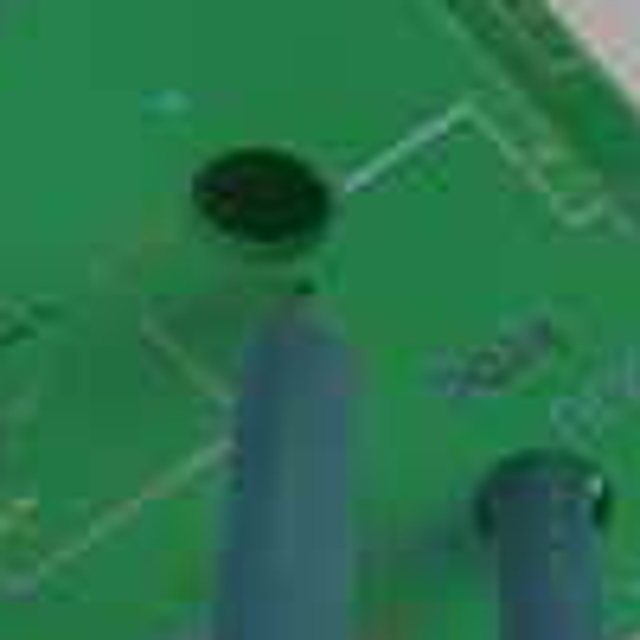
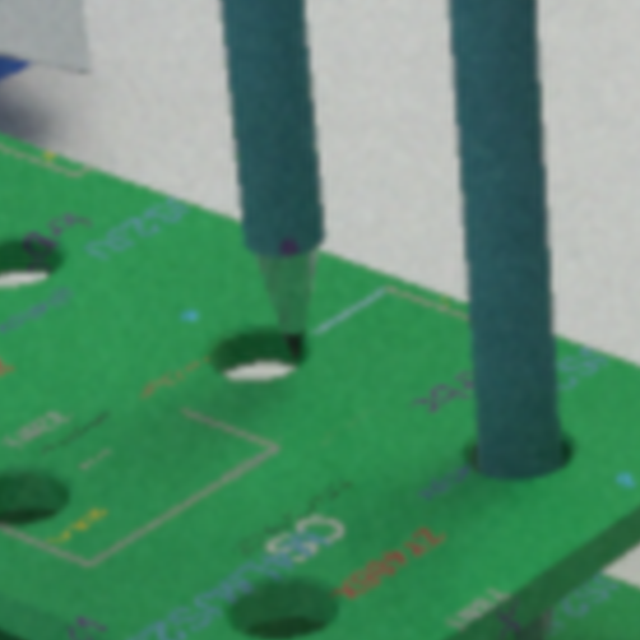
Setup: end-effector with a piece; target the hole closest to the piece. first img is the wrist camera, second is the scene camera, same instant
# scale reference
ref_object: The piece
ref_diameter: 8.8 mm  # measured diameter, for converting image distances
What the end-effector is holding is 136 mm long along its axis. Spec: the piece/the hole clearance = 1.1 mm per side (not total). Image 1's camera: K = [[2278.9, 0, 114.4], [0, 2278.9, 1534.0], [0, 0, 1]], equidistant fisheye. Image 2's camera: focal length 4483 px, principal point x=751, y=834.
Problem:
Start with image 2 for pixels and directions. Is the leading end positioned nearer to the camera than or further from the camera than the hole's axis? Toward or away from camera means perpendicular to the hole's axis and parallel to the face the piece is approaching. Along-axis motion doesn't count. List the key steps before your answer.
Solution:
Image 2: leading end at x=296, y=357, hole at x=257, y=351
Image 1: leading end at x=304, y=285, hole at x=258, y=212
Let g be the gap along the axis, d the offset away from image 2's camera, and s the offset to the right in image 2
s ≈ 4.0 mm
In image 2 it looks -1.0 mm out along the axis: 0.87 g + 0.48 d = -1.0
In image 1 it looks 5.6 mm out along the axis: 0.48 g - 0.88 d - 0.02 s = 5.6
Solving: g = 1.9 mm, d = -5.4 mm
Final answer: nearer
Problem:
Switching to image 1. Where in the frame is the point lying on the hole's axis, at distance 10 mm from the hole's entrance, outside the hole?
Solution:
x=252, y=273
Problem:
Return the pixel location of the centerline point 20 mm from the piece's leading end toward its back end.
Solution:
x=295, y=411
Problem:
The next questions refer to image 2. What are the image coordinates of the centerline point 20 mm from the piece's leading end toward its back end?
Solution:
x=280, y=188
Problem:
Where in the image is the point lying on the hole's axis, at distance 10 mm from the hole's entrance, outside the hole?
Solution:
x=249, y=269
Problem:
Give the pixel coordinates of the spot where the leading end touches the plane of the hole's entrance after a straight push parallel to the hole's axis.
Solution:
x=297, y=372
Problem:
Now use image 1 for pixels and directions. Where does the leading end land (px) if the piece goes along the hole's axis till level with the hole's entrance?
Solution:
x=304, y=274
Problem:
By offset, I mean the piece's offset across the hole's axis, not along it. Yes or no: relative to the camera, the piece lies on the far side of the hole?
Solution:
Yes
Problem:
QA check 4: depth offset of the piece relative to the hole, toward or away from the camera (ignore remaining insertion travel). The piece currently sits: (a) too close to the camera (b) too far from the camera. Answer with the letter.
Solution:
b
